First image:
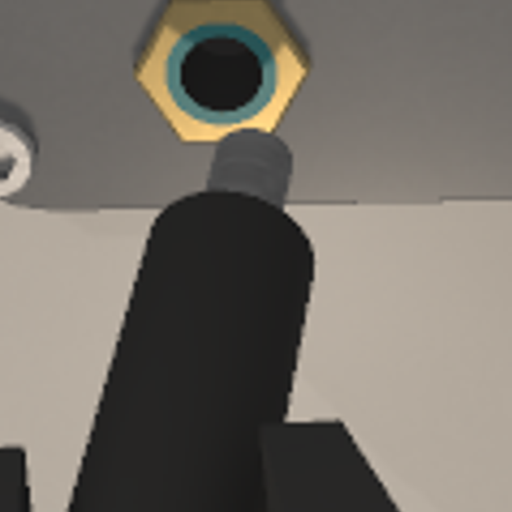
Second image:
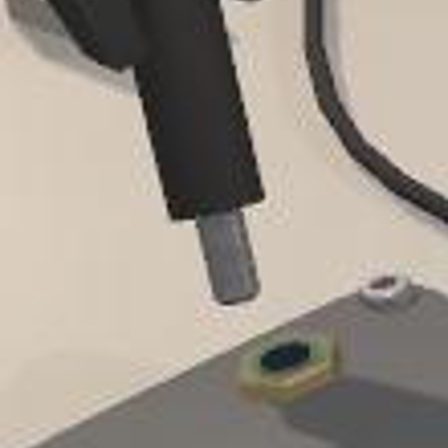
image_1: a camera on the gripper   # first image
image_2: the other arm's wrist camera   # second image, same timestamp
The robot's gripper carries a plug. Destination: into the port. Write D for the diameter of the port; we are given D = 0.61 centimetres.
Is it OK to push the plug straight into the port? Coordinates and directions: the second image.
Not yet. Swing the plug's back end 3° left and 15° towards the camera, pivoting on its leading end. Move the plug 0.003 m right and 0.002 m towards the camera. Then slide it straight in.
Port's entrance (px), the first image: [221, 74]
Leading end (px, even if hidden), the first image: [255, 151]
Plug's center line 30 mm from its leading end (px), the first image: [178, 470]
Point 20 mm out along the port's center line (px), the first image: [210, 195]
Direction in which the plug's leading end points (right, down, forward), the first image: [0.25, -0.55, 0.80]
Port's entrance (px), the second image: [285, 356]
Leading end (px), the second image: [239, 301]
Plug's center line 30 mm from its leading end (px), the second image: [179, 48]
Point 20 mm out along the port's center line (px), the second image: [240, 203]
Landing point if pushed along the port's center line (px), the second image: [256, 358]
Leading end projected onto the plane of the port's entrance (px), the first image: [257, 106]
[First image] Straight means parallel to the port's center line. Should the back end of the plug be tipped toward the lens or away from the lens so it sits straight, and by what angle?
Toward the lens, 14°
